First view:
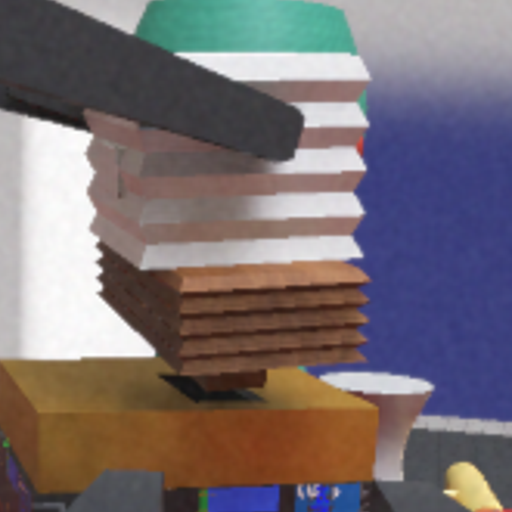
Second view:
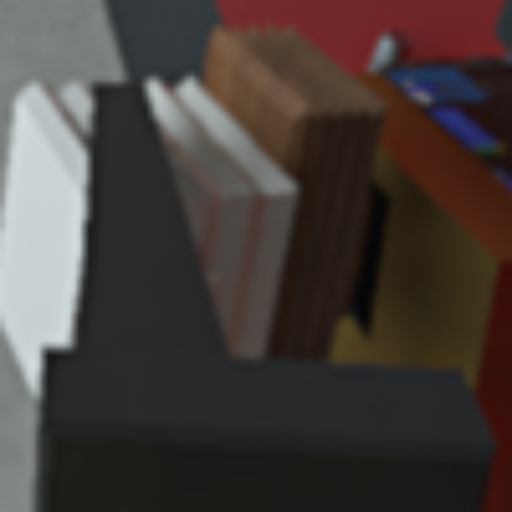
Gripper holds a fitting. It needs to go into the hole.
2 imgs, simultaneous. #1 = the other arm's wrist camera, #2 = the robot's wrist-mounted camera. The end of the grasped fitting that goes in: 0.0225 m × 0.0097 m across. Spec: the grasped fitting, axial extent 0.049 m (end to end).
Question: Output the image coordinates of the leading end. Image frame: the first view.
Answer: [215, 372]
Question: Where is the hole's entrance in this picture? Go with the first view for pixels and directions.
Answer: [209, 387]
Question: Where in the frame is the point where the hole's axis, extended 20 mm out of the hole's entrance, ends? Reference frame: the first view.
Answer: [214, 264]
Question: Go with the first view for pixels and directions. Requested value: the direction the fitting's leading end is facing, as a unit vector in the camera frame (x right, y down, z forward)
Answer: [0.00, 0.94, 0.35]
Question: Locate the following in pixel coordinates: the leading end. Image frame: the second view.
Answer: [344, 238]
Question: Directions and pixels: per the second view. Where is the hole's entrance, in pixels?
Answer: [361, 249]
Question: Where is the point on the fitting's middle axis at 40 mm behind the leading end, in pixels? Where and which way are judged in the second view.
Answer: [93, 254]
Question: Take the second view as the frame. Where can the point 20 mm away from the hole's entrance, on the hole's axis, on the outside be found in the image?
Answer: [235, 262]
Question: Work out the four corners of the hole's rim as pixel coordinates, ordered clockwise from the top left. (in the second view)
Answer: [354, 166], [387, 200], [367, 334], [336, 294]
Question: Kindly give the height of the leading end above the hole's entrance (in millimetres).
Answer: 2.9 mm
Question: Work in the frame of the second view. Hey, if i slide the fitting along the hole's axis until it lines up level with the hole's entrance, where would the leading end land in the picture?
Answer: [362, 236]
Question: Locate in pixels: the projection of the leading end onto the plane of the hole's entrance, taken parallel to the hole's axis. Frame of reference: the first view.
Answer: [214, 389]
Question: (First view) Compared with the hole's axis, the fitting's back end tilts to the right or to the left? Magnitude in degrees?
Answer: left, 3°
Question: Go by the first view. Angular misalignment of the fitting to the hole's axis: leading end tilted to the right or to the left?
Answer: right
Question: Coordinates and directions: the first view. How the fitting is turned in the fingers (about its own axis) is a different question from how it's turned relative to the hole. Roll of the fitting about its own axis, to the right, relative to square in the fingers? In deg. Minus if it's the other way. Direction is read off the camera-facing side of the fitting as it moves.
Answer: 0
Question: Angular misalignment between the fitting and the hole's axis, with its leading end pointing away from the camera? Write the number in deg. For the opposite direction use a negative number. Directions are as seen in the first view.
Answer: 6
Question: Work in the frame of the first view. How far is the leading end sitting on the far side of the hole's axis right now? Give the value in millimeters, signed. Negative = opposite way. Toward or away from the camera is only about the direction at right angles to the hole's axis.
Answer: -2.0
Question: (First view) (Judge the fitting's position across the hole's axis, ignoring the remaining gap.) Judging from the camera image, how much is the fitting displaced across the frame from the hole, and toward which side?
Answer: 0.8 mm toward the right
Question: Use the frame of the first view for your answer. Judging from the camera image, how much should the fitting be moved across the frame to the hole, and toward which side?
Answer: 0.8 mm toward the left
